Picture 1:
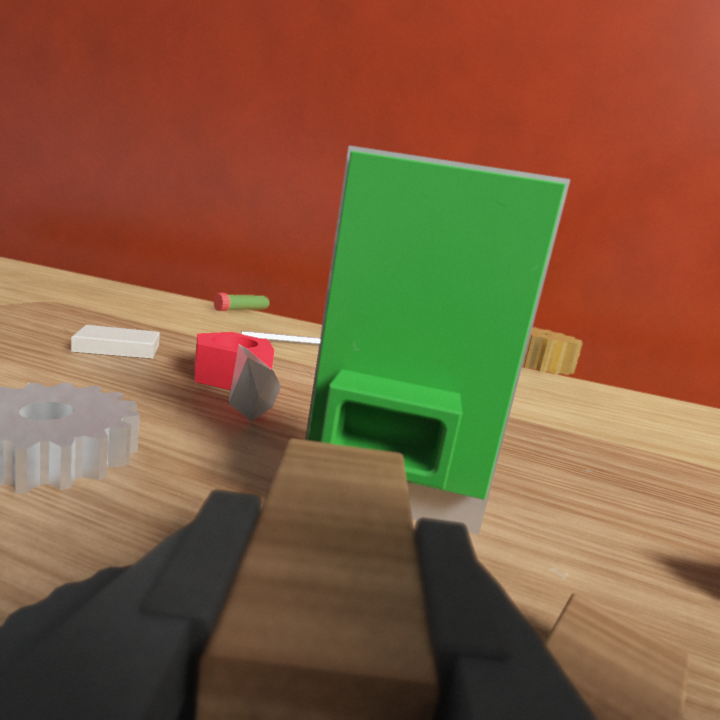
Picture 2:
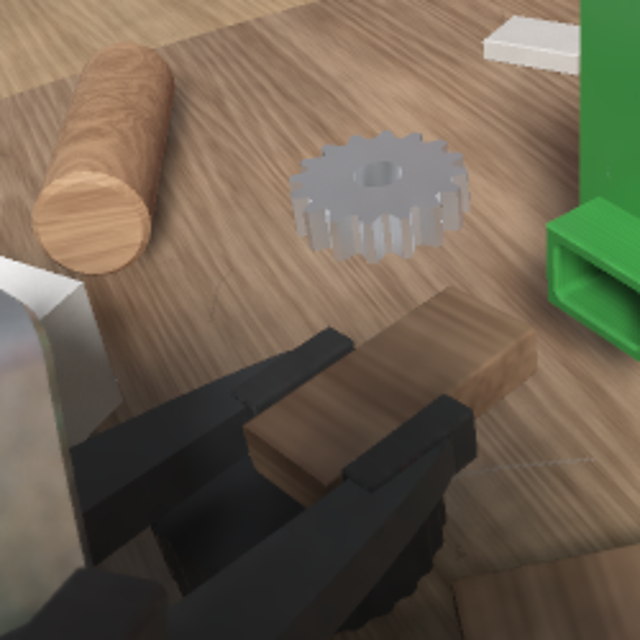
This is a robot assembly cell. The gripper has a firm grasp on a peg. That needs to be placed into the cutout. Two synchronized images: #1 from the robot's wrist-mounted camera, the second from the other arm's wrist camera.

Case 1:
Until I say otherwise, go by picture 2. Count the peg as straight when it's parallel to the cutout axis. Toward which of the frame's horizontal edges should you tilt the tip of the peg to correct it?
Toward the bottom edge

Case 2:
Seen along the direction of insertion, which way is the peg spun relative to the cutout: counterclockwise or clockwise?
It's spun counterclockwise.

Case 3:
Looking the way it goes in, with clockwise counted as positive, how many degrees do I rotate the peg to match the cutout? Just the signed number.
+2

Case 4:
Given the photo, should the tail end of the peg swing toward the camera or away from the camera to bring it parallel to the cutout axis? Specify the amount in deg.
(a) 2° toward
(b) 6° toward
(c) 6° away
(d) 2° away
c

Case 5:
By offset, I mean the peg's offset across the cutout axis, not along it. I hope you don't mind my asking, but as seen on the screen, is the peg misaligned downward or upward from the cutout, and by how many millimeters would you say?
Upward, 5 mm

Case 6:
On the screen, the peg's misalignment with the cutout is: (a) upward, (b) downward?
(a) upward

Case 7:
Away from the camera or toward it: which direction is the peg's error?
Away from the camera.

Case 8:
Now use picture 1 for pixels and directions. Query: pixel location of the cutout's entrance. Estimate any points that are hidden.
[387, 438]

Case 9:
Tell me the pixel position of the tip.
[342, 471]

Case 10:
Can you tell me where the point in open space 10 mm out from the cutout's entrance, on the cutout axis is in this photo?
[382, 456]

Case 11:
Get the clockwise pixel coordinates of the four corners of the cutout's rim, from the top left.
[340, 401], [445, 423], [433, 474], [332, 451]

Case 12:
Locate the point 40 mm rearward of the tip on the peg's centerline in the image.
[322, 641]

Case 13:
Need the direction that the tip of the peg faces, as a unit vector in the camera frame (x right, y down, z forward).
[0.02, -0.24, 0.97]

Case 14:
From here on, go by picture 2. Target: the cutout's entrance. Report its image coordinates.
[597, 297]

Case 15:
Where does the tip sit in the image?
[492, 328]

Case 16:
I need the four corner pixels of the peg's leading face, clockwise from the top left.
[447, 284], [535, 327], [538, 373], [452, 328]

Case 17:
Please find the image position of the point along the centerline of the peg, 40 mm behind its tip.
[327, 447]

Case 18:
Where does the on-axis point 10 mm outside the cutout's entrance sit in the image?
[558, 319]

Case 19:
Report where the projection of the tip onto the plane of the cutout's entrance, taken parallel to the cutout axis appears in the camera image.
[575, 282]

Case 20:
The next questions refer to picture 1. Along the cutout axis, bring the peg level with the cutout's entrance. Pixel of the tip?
[360, 431]
